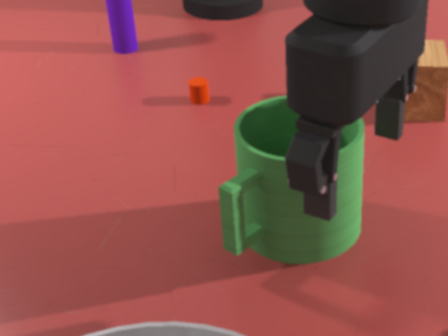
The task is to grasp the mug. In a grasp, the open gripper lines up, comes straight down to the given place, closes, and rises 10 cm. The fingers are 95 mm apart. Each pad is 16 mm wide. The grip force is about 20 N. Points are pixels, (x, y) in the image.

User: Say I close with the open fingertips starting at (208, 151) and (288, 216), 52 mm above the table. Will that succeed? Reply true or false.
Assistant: true
